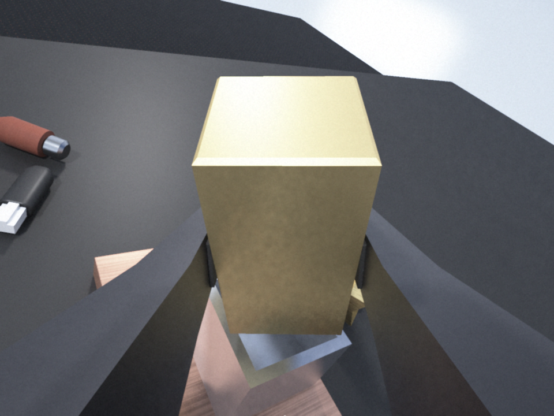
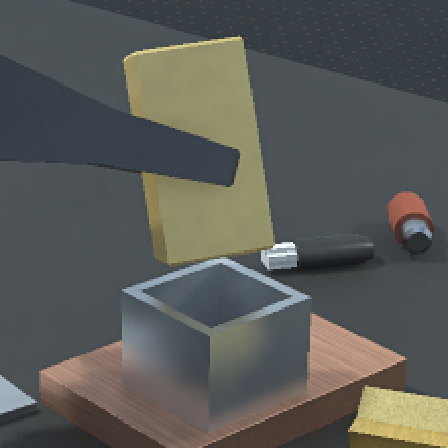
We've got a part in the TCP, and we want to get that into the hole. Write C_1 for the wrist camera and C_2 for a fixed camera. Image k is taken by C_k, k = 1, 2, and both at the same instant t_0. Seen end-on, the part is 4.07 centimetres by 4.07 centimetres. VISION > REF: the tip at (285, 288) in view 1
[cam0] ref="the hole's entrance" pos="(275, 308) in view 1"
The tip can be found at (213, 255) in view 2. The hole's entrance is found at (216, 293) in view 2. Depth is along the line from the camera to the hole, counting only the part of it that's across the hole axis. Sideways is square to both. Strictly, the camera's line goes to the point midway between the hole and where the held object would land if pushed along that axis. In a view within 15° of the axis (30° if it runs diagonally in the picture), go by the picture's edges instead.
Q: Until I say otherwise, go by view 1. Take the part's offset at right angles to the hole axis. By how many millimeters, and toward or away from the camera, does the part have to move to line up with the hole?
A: 1.3 mm away from the camera.
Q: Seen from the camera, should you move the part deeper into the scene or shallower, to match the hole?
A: Deeper
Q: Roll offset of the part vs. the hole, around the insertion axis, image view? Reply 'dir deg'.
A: cw 30.5
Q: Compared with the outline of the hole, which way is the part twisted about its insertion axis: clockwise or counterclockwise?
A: It's twisted clockwise.
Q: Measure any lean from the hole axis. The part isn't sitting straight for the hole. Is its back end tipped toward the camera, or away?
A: Toward
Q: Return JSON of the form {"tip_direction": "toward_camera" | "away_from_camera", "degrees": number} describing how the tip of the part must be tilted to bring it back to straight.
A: {"tip_direction": "toward_camera", "degrees": 14.6}
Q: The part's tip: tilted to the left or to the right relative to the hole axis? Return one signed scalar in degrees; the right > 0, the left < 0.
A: 16.2
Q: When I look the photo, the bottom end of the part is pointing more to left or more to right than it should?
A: right
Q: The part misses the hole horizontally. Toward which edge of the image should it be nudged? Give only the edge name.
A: right
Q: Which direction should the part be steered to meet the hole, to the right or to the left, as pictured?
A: It should be steered to the right.
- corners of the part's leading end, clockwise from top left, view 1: (242, 250), (329, 251), (337, 333), (233, 332)
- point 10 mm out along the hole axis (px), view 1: (283, 295)
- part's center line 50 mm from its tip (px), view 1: (285, 199)
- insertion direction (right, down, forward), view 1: [-0.34, 0.73, 0.60]
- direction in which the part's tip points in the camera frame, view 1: [0.01, 0.71, 0.71]
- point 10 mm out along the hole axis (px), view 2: (216, 270)
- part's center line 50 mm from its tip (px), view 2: (193, 126)
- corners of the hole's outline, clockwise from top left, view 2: (139, 290), (220, 262), (293, 296), (210, 327)
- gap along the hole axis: 15.9 mm
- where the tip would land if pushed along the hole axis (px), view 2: (213, 292)
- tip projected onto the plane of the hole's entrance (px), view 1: (272, 309)
